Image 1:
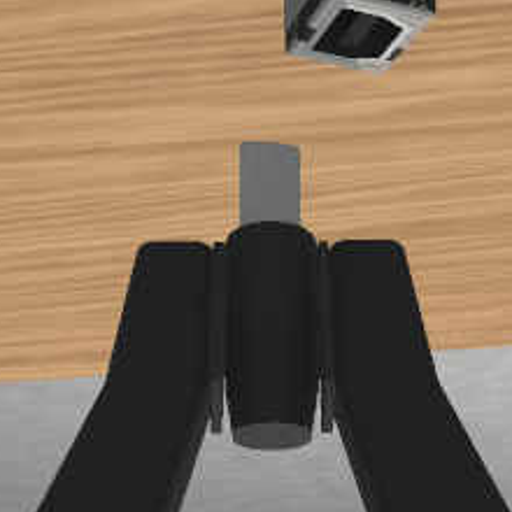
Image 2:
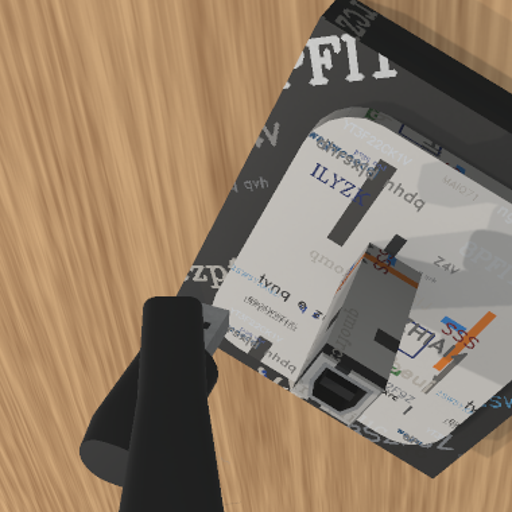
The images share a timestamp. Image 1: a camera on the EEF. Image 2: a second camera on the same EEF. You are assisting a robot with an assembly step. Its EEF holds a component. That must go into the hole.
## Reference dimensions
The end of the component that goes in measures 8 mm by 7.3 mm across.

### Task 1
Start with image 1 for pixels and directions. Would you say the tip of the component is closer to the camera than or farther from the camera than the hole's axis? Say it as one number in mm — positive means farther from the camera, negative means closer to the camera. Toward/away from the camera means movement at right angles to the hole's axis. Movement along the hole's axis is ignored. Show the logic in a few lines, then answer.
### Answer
Image 1: tip at (270, 156), hole at (359, 36)
Image 2: tip at (208, 319), hole at (336, 391)
Let g be the gap along the axis, d the offset away from image 1's camera, and s the offset to the right in image 1
s ≈ -10.7 mm
In image 1 it looks 14.2 mm out along the axis: 0.83 g + 0.56 d + 0.03 s = 14.2
In image 2 it looks -25.6 mm across the axis (right is positive): -0.99 d + 0.17 s = -25.6
Solving: g = 1.3 mm, d = 24.0 mm
Answer: 24.0

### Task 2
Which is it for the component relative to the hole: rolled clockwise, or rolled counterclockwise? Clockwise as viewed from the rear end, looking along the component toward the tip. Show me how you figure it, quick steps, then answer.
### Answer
Across its tip, its midline runs from (241, 157) to (299, 156)
Matched to the hole, that would run from (242, 151) to (296, 161)
So it's rolled about 22° counterclockwise
Answer: counterclockwise

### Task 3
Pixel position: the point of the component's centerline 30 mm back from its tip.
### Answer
(271, 383)

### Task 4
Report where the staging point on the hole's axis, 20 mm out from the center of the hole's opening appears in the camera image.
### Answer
(366, 201)

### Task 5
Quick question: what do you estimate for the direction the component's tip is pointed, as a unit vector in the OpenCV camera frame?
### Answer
[-0.01, -0.93, 0.37]

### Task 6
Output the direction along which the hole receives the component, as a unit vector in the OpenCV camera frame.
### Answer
[-0.01, -0.93, 0.38]

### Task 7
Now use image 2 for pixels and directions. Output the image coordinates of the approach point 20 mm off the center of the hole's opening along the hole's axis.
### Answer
(304, 472)

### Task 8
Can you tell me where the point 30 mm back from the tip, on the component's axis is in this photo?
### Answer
(133, 435)

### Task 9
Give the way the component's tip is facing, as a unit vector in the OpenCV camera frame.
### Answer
[0.38, -0.61, 0.69]

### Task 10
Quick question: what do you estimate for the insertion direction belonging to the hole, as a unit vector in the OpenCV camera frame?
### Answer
[0.38, -0.62, 0.69]

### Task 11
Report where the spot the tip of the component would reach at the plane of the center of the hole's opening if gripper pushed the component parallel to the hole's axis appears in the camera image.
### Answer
(211, 315)

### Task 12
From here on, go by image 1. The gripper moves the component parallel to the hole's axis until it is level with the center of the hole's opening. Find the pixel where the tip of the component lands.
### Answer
(270, 148)
